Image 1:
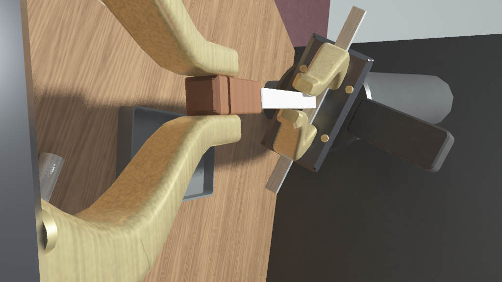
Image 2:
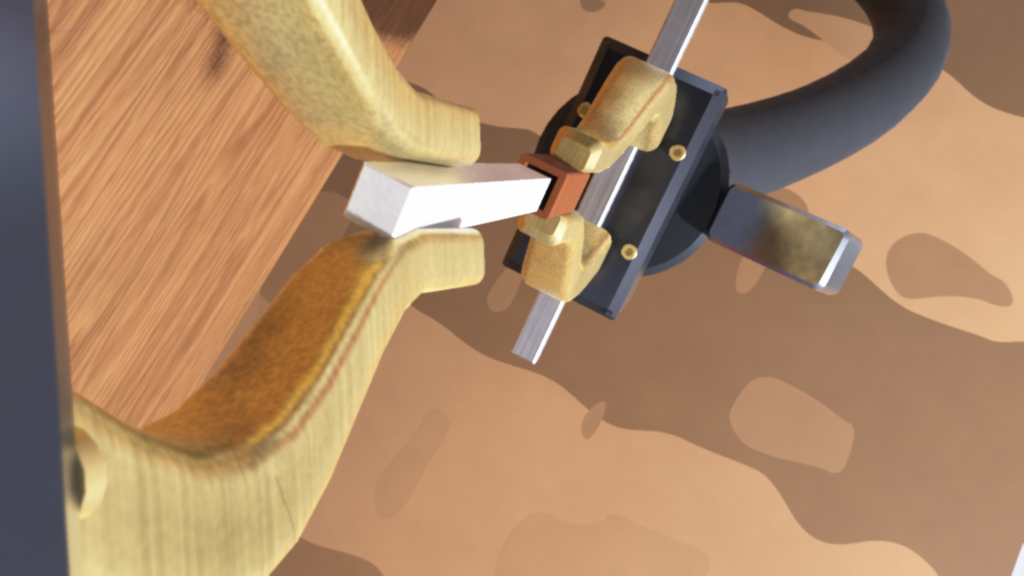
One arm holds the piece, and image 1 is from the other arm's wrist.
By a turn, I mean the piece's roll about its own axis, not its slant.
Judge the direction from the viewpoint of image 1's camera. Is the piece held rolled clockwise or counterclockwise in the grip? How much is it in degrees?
Counterclockwise, 28°

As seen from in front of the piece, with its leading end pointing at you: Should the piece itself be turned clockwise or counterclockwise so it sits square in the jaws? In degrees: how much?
Clockwise, 28°
